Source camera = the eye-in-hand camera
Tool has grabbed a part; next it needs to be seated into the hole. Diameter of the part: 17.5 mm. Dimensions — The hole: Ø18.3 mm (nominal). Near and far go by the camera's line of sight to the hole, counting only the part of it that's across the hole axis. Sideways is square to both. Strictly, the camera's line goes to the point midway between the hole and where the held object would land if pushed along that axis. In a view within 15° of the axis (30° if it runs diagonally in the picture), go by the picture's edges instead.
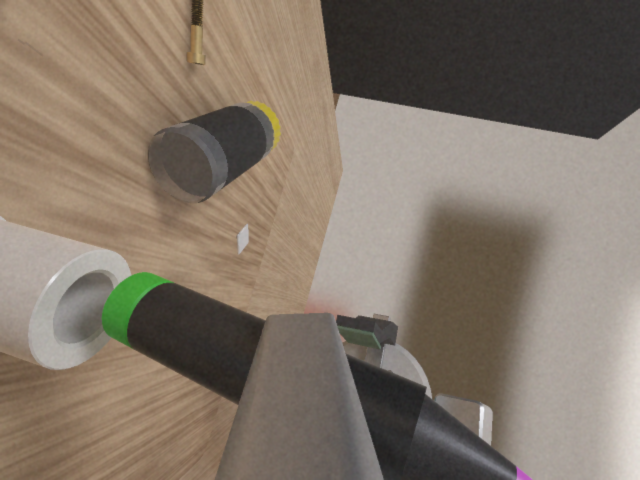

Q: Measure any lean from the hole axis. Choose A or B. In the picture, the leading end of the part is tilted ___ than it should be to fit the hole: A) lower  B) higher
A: B
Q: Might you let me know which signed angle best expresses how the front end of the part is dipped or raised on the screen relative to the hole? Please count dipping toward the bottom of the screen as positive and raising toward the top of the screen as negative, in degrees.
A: -6°
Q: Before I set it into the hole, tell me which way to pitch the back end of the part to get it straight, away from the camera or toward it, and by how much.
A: Away from the camera by 11°
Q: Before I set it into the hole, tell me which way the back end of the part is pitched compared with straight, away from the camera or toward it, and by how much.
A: Toward the camera by 11°
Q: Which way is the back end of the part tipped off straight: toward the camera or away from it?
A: The back end is tipped toward the camera.
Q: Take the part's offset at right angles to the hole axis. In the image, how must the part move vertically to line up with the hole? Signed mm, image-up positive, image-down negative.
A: -3.9 mm
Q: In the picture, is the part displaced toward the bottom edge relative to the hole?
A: No
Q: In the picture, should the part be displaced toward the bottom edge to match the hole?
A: Yes
